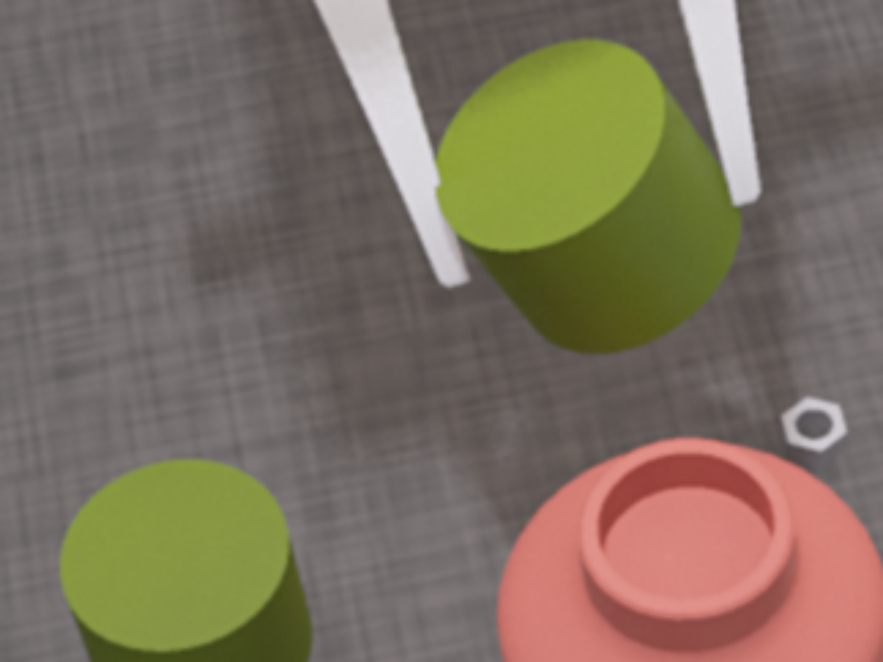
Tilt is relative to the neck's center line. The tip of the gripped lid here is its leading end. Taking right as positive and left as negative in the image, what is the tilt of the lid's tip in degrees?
22°

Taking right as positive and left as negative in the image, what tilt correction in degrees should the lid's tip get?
-22°

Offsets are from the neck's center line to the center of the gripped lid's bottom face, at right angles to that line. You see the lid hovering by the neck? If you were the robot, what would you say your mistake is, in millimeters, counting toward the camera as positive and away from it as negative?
-38 mm

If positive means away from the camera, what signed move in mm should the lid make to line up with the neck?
-38 mm

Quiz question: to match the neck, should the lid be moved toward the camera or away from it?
Toward it

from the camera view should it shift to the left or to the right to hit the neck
to the right
